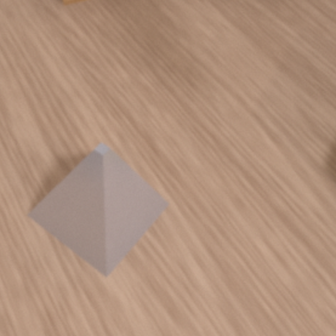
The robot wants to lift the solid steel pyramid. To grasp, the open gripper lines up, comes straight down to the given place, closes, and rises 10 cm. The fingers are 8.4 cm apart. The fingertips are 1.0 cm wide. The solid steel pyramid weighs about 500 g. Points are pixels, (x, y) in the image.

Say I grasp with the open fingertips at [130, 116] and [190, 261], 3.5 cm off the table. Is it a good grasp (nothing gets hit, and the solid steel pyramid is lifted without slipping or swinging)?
No
